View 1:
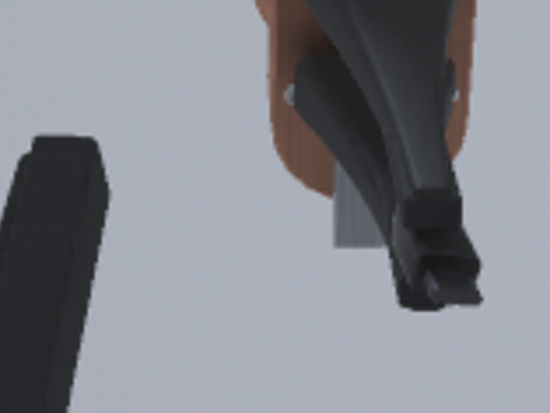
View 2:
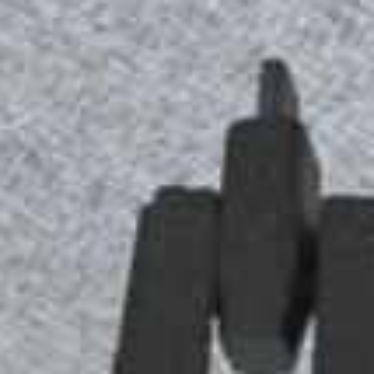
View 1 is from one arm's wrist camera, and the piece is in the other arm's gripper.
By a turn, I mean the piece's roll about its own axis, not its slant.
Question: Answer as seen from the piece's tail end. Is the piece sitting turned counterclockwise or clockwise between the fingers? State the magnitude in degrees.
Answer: Counterclockwise, 13 degrees

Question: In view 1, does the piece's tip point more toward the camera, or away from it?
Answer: Toward
